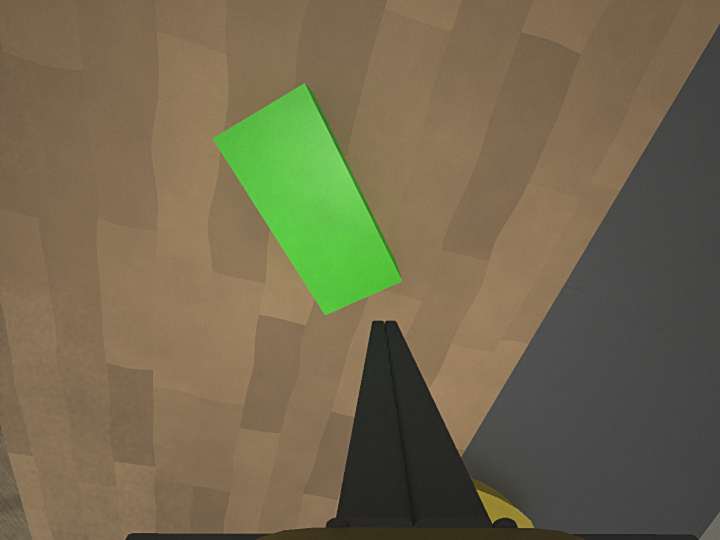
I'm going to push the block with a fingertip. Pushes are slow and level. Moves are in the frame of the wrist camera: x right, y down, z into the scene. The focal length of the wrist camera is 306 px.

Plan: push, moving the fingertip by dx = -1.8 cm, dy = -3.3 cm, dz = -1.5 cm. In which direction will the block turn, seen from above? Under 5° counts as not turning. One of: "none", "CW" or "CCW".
none
